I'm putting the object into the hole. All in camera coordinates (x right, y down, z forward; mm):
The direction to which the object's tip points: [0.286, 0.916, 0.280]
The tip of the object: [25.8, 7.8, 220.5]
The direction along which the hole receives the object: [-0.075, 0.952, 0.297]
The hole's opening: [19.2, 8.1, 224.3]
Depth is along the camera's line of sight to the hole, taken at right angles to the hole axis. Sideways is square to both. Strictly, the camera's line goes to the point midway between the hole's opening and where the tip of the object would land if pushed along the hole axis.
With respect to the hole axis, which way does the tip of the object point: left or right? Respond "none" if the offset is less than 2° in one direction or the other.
right
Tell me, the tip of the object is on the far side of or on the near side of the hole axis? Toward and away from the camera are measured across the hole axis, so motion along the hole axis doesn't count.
near side
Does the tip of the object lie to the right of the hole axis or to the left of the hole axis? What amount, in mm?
6.9 mm right
